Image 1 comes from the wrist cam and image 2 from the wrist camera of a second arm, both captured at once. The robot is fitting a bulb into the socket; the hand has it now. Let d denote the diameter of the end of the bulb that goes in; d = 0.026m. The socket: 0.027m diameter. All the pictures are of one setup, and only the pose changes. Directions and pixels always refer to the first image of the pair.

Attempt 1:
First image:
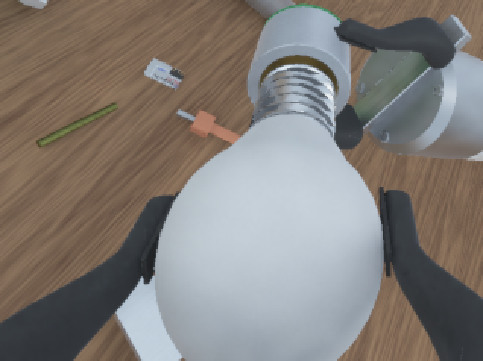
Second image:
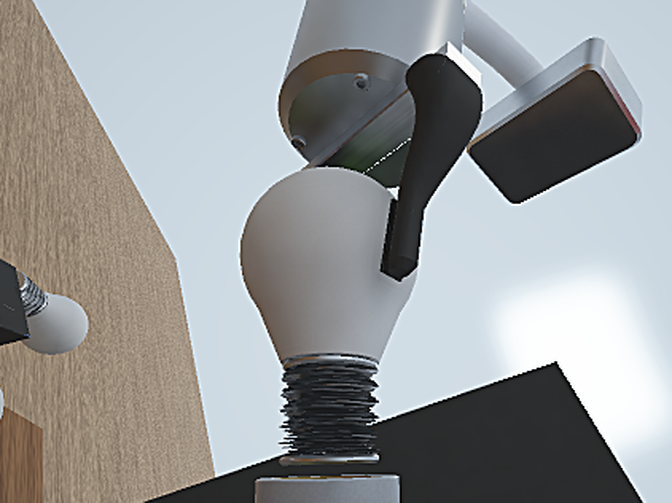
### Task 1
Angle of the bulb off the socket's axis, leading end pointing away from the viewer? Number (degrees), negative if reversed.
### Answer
0

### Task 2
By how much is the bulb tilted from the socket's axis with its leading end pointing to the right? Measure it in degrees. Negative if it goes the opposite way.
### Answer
0

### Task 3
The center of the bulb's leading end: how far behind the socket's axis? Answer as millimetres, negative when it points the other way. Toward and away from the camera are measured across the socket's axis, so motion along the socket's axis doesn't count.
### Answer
-0.2

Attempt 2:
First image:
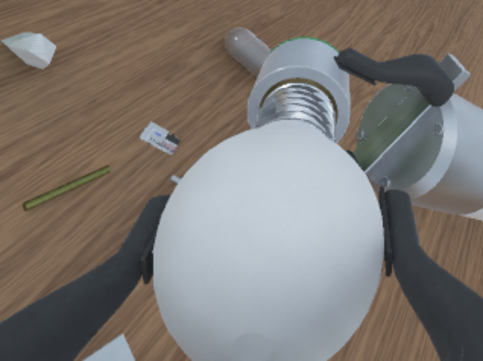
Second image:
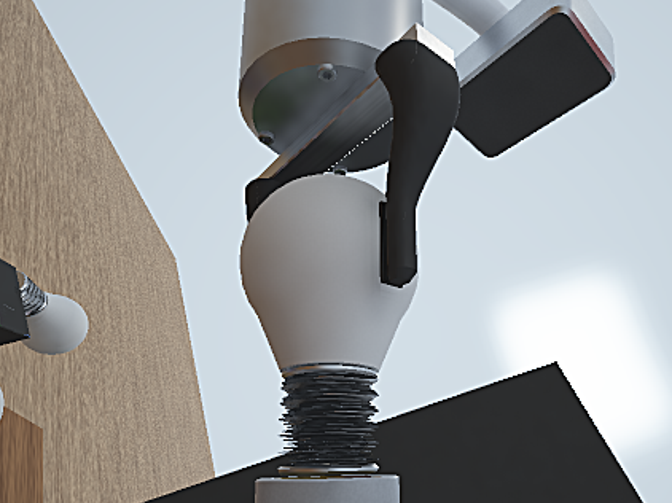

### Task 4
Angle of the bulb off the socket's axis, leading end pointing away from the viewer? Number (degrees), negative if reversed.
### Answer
0

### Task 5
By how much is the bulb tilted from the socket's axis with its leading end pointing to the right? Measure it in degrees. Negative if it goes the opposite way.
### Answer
0

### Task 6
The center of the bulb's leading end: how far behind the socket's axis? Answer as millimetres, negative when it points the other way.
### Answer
0.0

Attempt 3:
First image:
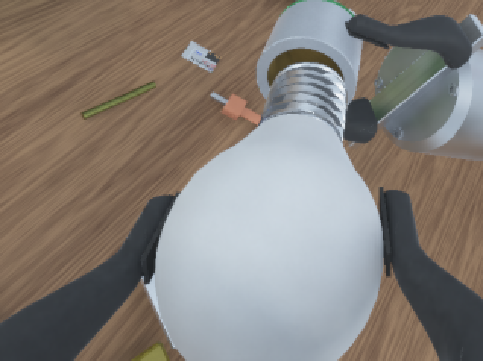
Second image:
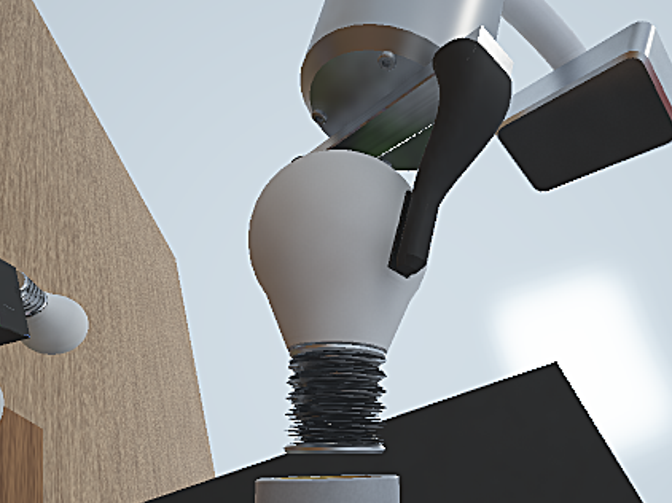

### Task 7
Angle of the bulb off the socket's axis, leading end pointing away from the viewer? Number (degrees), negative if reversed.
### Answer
1

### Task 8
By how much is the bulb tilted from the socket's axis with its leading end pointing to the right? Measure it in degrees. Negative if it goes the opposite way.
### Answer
-2

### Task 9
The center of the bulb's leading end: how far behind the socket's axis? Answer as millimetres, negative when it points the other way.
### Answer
-0.7

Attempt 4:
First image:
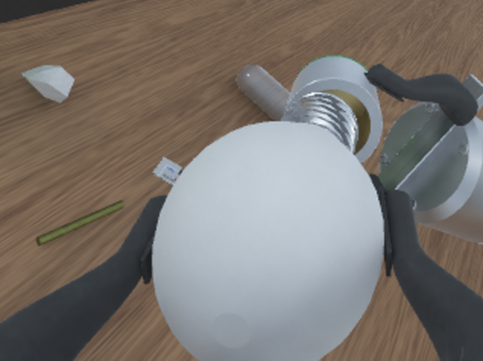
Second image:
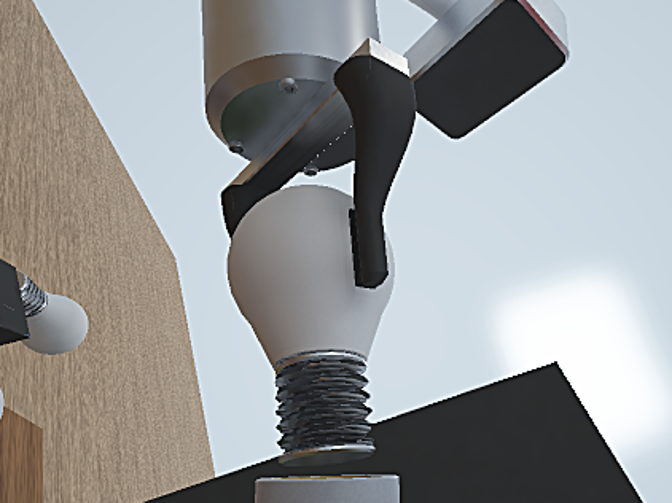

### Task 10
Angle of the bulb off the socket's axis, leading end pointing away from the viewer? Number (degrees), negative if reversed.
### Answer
-2

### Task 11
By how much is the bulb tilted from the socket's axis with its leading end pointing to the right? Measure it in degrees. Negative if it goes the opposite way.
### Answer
8

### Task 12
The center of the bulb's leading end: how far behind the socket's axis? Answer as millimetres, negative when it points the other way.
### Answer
-1.7

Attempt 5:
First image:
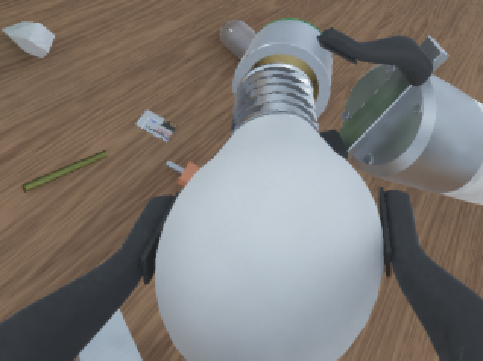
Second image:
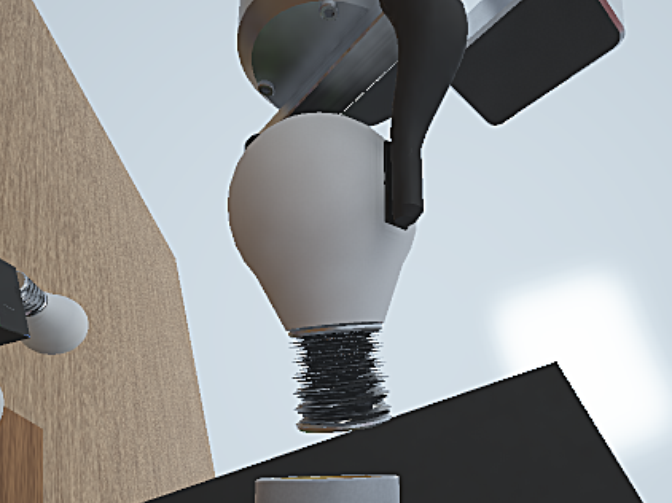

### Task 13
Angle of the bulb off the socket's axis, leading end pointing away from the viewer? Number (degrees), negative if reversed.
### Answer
-9

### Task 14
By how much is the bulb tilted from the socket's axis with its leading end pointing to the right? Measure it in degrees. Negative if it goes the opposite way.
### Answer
-11

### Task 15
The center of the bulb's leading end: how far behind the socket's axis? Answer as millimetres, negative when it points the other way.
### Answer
-4.6
